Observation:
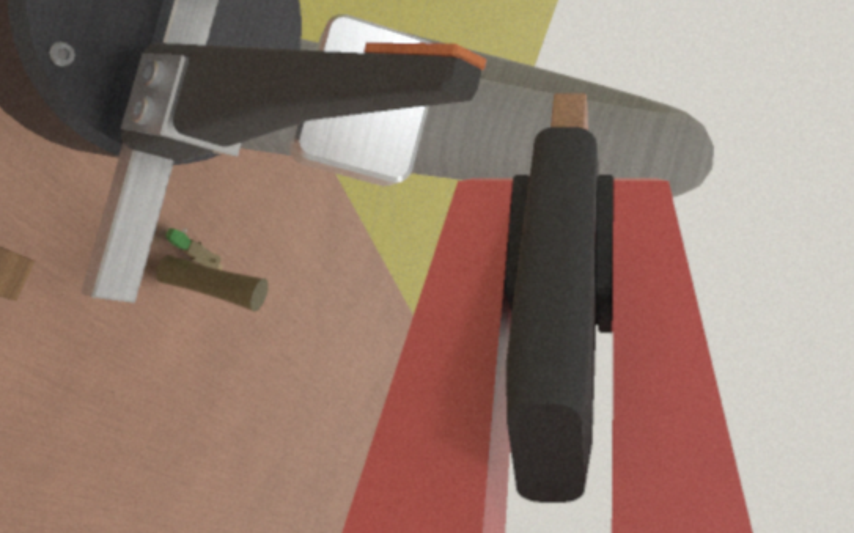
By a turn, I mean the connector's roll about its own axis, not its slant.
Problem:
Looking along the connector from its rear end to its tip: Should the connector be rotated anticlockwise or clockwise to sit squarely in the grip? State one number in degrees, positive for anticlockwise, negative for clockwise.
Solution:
0.0
